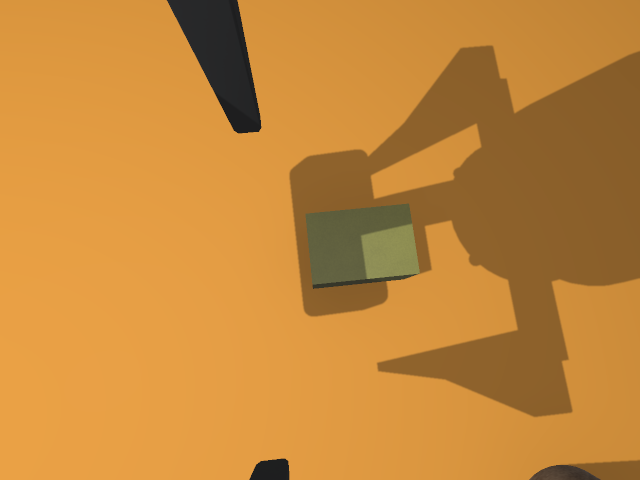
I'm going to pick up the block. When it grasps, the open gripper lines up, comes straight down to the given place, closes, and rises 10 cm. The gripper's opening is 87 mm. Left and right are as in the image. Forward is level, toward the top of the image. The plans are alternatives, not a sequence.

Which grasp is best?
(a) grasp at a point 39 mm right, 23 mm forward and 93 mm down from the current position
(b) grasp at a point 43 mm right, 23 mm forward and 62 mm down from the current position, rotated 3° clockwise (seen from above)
(a)

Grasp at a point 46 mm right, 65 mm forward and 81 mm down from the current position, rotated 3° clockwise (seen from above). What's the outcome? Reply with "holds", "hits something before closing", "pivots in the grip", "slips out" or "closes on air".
hits something before closing

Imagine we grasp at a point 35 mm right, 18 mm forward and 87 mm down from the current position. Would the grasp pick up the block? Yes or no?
Yes
